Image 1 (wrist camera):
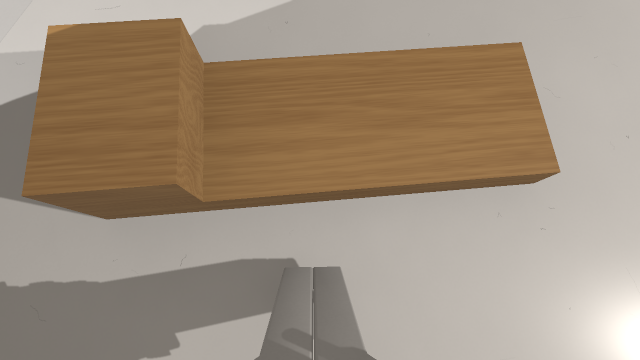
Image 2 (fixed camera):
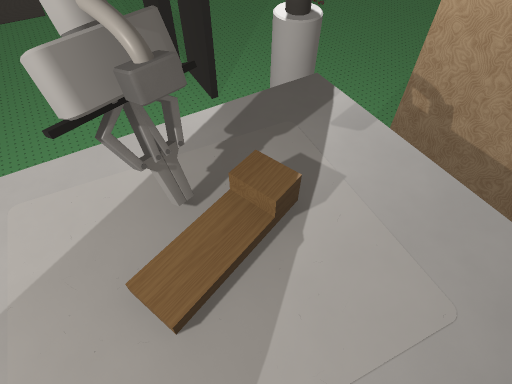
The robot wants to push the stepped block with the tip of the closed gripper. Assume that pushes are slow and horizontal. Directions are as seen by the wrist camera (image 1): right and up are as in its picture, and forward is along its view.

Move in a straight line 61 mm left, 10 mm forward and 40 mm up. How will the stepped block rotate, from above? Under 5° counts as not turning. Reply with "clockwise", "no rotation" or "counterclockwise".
clockwise
